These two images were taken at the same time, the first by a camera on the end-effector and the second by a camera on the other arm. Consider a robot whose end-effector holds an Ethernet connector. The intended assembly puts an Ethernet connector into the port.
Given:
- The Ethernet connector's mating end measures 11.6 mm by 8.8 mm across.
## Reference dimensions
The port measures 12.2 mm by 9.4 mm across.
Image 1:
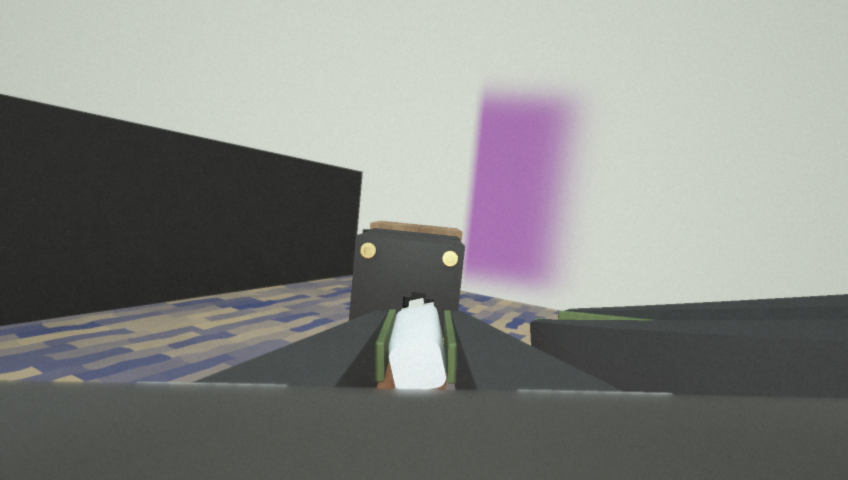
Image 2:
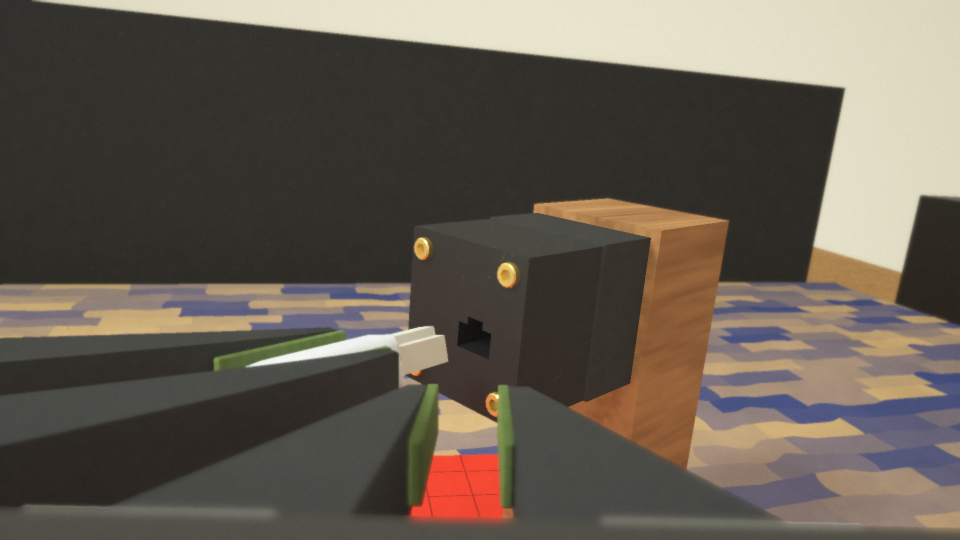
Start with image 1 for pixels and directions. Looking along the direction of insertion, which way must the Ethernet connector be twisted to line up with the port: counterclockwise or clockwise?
clockwise
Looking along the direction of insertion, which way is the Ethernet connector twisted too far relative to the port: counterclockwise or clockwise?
counterclockwise
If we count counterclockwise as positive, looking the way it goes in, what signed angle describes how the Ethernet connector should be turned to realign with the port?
-18°
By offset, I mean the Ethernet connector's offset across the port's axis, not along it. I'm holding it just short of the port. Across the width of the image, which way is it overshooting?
To the right.
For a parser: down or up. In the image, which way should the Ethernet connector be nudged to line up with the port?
down
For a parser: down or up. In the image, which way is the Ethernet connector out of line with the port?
up
